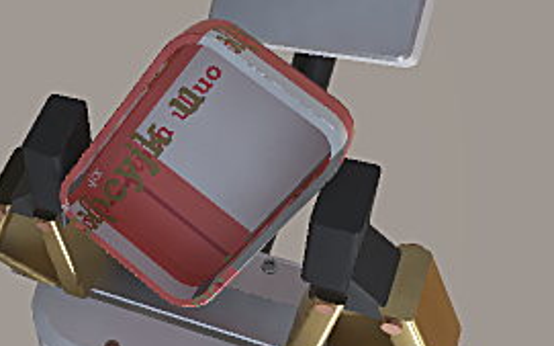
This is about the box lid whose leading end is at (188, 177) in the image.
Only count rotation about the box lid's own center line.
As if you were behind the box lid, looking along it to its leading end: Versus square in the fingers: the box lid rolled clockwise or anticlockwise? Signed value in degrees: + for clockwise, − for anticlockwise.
-27
